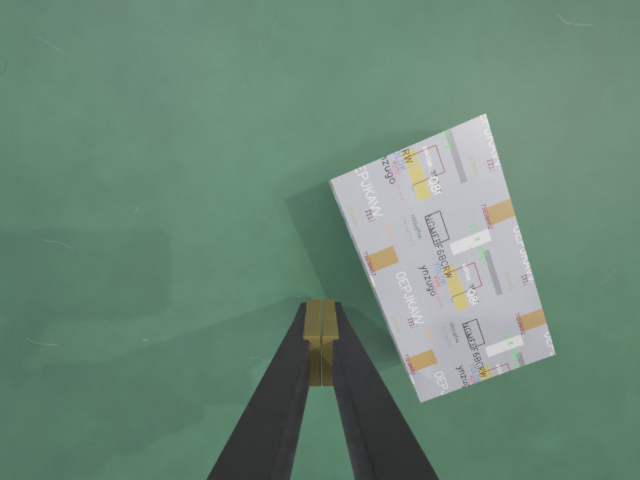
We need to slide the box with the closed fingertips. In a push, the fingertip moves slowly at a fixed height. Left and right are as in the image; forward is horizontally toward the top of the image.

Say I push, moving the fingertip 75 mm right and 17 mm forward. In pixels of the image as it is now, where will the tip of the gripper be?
(477, 286)

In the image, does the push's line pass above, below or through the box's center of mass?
Below it

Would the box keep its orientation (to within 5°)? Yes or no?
No

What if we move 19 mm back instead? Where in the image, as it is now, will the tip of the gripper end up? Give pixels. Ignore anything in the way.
(320, 354)

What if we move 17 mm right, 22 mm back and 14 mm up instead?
(358, 378)
